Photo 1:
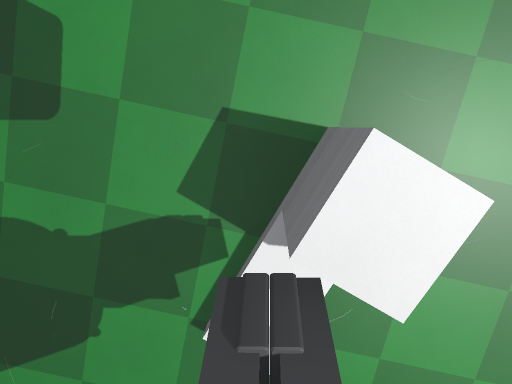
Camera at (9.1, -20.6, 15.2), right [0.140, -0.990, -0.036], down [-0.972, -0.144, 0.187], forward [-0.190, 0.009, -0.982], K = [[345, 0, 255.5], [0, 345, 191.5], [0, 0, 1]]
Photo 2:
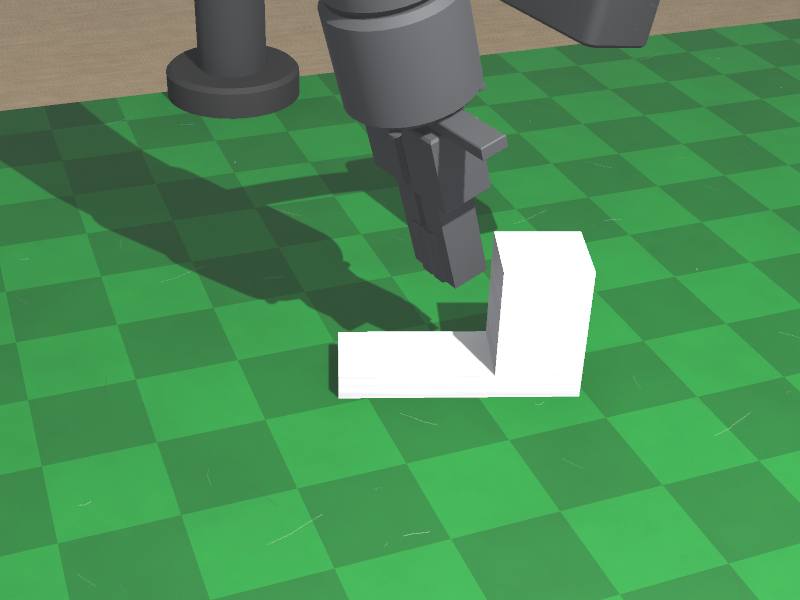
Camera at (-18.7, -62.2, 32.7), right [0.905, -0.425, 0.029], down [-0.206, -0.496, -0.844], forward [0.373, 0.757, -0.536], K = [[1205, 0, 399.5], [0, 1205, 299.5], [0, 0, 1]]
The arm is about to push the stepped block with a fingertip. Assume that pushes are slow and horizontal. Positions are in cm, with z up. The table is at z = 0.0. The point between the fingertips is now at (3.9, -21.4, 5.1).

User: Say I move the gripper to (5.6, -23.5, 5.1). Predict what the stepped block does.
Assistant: It slides along with almost no turn.

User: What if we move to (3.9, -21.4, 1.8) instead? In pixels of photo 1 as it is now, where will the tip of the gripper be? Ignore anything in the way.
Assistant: (269, 258)

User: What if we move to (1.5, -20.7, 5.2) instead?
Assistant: (238, 363)
